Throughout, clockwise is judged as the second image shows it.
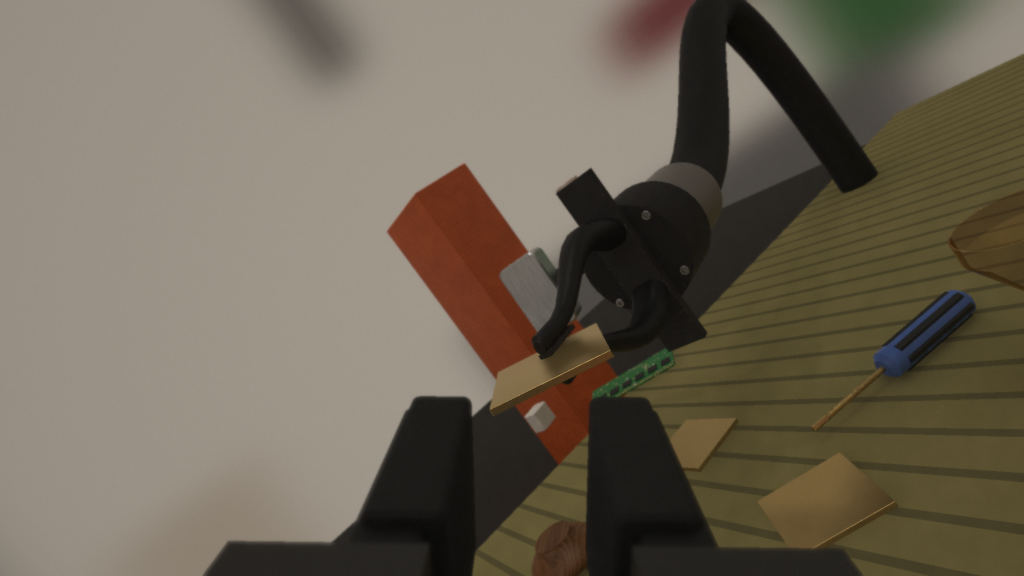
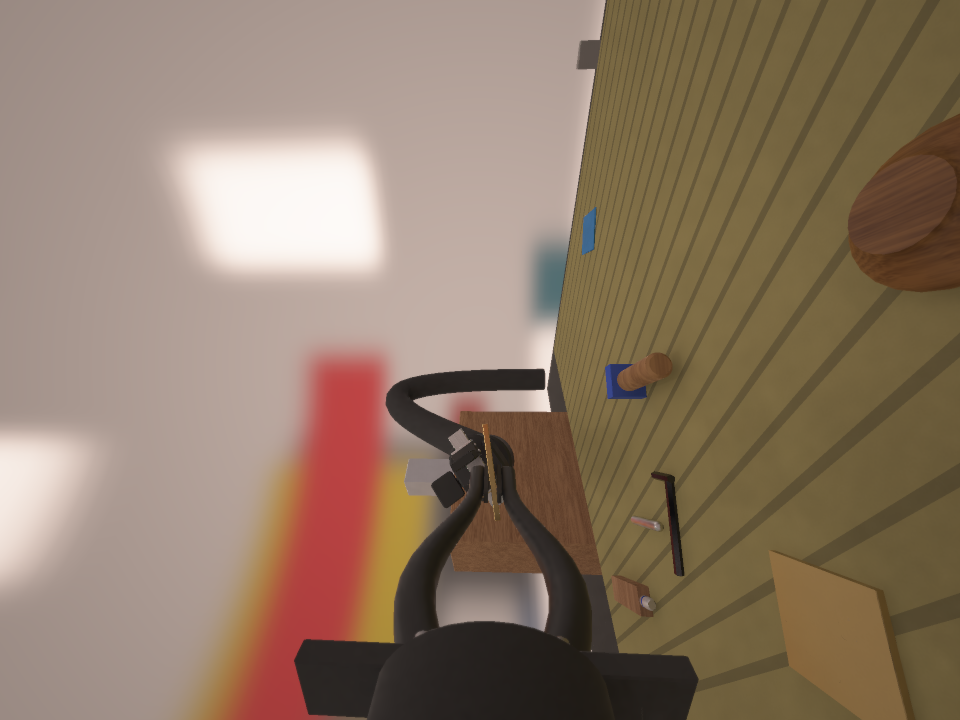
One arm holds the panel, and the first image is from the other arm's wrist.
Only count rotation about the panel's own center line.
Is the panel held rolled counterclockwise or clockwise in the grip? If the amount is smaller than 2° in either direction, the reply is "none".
Counterclockwise
